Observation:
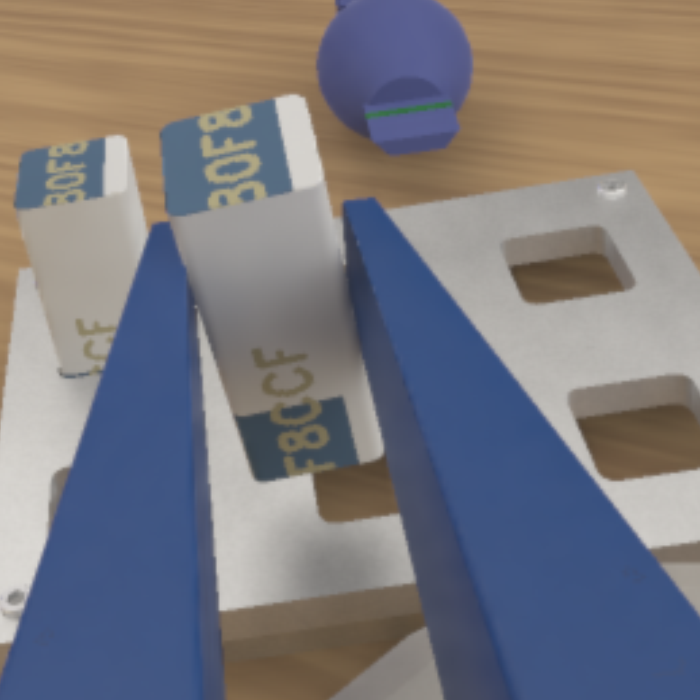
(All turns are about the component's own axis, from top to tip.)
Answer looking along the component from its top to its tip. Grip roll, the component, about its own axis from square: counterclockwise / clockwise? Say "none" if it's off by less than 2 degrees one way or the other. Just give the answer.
none
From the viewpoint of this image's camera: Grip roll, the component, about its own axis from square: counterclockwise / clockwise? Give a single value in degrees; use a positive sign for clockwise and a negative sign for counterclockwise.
-0.7
